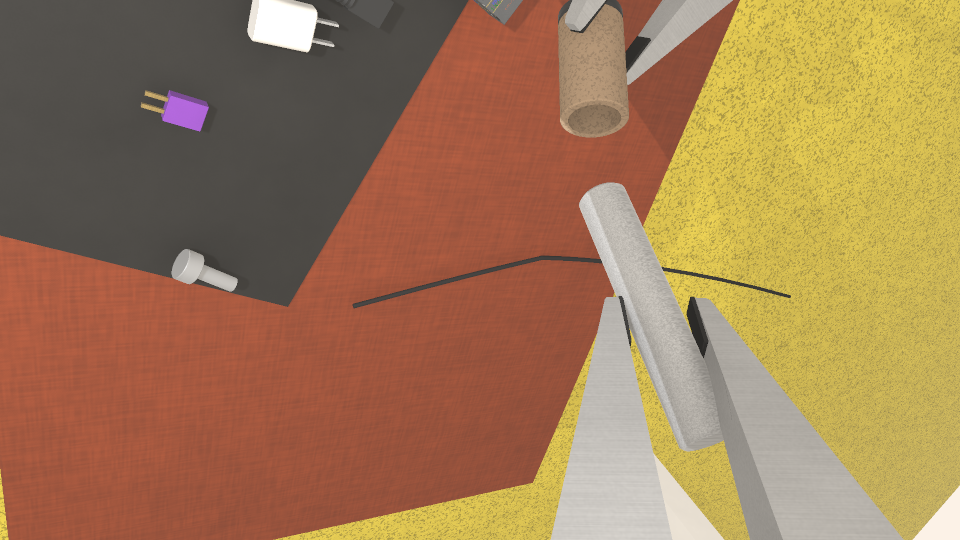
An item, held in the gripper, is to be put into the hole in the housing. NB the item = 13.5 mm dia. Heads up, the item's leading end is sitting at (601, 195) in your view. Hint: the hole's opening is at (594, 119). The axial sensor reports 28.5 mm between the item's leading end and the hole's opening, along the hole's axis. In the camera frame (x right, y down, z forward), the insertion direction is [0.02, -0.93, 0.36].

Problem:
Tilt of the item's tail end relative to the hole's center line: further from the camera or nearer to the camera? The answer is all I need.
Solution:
nearer
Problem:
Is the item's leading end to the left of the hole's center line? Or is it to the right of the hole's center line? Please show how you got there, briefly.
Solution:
Tip at (601, 195), hole at (594, 119)
Gap along the axis ≈ 28.5 mm
Pushed straight in, it lands at (597, 108)
Its miss has a component of 3.3 px to the right
Scale that way ≈ 3.42 px/mm
Offset = 3.3 / 3.42 = 1.0 mm
Answer: right
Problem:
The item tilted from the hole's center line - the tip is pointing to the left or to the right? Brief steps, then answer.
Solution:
Tip at (601, 195)
50 mm back along its center line: (671, 356)
If it were straight, that would be at (608, 372)
The difference has a component of 62.8 px to the right
At about 4.11 px/mm, that's 62.8 / 4.11 = 15.3 mm
Its tail end leans asin(15.3 / 50) = 18° that way, so its tip points to the left
Answer: left
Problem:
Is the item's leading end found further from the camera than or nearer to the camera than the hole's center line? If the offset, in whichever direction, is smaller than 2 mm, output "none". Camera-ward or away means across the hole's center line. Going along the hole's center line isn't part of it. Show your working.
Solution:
Tip at (601, 195), hole at (594, 119)
Gap along the axis ≈ 28.5 mm
Pushed straight in, it lands at (597, 108)
Its miss has a component of 10.7 px nearer to the camera
Scale that way ≈ 1.9 px/mm
Offset = 10.7 / 1.9 = 5.6 mm
Answer: nearer
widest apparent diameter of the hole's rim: 53 px
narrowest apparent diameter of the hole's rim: 29 px
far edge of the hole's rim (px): (595, 133)
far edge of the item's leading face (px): (602, 206)
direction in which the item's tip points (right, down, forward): [-0.26, -0.84, 0.48]
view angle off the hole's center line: 57 degrees
